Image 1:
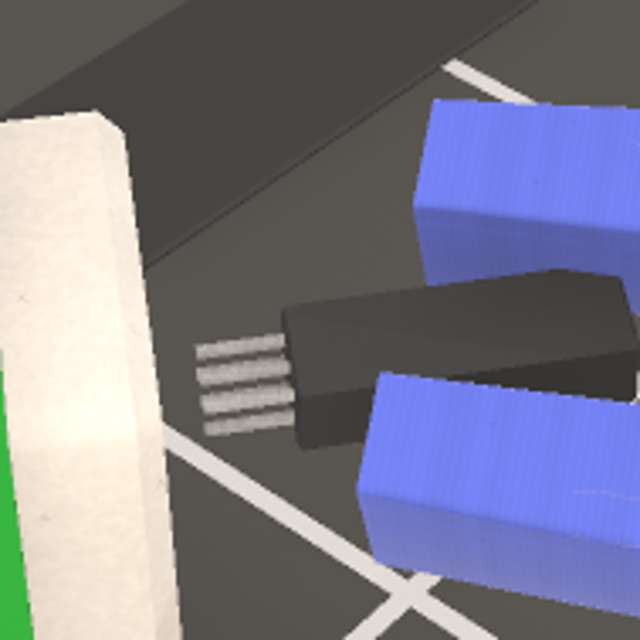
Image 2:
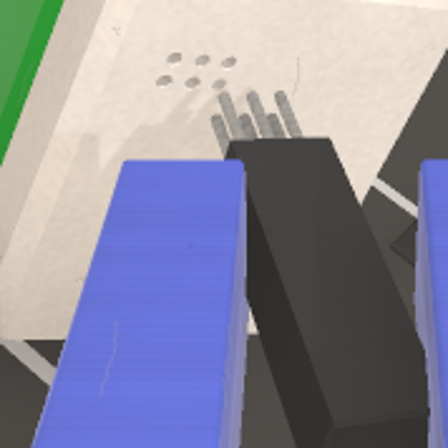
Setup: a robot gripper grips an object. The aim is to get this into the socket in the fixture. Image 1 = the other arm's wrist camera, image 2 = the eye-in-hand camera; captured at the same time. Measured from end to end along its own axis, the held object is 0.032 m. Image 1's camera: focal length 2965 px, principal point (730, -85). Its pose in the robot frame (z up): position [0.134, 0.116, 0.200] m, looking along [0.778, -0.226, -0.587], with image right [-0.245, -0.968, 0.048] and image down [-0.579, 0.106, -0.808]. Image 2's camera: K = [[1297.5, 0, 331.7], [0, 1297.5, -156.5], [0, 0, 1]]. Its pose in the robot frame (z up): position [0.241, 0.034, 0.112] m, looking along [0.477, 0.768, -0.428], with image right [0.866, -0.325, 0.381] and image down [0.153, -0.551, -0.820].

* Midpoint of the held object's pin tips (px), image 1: (200, 391)
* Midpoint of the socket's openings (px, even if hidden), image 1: (159, 432)
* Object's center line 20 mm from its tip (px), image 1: (473, 352)
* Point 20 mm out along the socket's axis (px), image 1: (437, 392)
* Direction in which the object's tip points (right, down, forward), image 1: [-0.97, 0.11, -0.23]
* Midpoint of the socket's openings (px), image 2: (197, 72)
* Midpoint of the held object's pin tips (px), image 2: (247, 106)
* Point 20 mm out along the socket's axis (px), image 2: (264, 259)
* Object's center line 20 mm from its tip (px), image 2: (323, 300)
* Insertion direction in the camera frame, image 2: [-0.33, -0.55, 0.77]
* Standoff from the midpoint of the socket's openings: 3 mm
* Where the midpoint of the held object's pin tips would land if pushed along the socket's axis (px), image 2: (237, 79)
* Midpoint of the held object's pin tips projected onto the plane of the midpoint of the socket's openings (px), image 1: (154, 397)

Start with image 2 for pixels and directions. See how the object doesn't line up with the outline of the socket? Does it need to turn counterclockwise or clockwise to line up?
clockwise

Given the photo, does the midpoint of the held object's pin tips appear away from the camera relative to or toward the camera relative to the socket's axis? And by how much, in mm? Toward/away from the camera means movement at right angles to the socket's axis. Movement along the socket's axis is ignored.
Away, 3 mm

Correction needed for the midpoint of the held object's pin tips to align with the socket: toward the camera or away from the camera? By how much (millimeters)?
Toward, 3 mm

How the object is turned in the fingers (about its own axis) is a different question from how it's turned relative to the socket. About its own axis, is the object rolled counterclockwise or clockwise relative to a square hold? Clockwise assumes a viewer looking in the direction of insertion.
Clockwise

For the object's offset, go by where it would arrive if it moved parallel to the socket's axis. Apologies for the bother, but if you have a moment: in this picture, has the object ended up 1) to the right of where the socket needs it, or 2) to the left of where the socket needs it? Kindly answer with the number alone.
1

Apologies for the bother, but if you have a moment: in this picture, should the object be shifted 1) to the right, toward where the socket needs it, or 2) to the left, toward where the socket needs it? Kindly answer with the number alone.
2

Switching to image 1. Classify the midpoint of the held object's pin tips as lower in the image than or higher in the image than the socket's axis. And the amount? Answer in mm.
Higher, 2 mm

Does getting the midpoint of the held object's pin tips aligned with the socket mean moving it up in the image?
No
